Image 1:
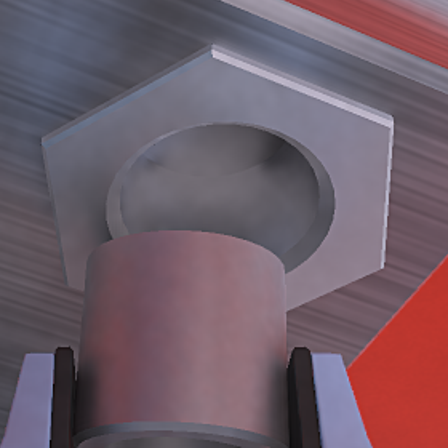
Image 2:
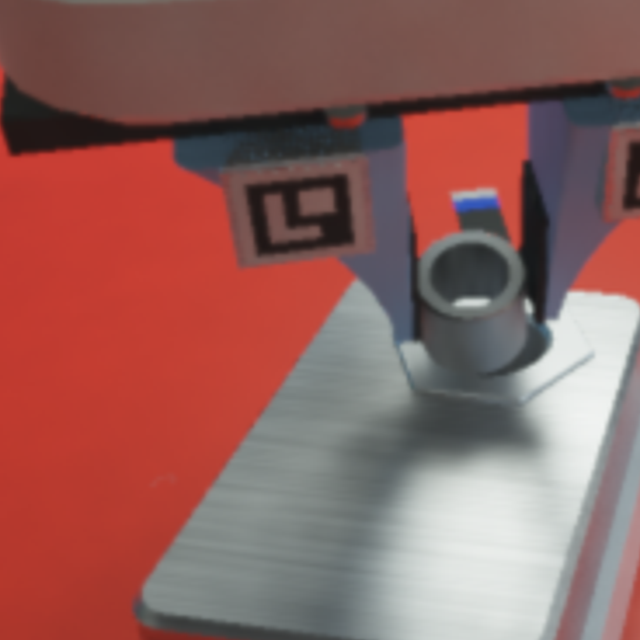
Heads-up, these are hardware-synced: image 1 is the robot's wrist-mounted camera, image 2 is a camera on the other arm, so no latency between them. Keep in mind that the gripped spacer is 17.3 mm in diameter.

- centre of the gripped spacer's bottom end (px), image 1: x=185, y=270
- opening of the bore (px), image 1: x=220, y=211
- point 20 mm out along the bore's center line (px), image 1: x=238, y=402
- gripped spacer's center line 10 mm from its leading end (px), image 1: x=181, y=387
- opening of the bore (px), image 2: x=492, y=340
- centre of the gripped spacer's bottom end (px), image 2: x=473, y=329
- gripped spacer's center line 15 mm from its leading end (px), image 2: x=470, y=274
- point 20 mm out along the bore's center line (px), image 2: x=486, y=235
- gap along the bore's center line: 4.5 mm
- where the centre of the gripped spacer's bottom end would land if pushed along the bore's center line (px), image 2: x=475, y=352
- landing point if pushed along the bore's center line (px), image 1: x=183, y=233

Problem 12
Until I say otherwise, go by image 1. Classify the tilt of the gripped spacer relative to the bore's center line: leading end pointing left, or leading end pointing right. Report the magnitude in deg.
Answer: right, 5.0°

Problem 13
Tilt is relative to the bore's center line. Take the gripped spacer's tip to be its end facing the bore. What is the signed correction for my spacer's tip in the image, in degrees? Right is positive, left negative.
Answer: -5.0°

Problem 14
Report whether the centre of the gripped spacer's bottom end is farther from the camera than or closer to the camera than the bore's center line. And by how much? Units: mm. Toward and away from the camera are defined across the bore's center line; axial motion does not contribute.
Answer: farther, 2.4 mm

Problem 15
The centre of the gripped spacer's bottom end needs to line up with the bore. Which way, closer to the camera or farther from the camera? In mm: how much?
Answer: closer, 2.4 mm

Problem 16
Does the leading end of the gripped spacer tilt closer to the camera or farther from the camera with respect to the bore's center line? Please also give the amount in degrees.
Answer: closer, 22.2°

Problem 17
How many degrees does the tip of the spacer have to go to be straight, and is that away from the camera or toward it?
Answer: 22.2°, away from the camera

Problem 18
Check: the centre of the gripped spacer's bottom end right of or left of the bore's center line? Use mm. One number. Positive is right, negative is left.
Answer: -3.5

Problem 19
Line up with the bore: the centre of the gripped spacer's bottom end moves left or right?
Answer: right
